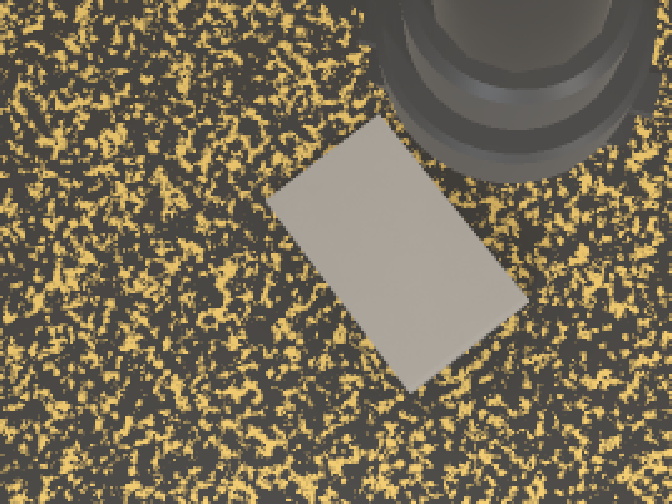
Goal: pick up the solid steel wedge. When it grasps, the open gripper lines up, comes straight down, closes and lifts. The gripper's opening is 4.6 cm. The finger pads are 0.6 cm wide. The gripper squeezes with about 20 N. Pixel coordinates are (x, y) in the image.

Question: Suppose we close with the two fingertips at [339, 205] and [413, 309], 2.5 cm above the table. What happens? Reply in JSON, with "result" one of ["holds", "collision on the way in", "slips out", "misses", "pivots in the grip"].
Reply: {"result": "collision on the way in"}
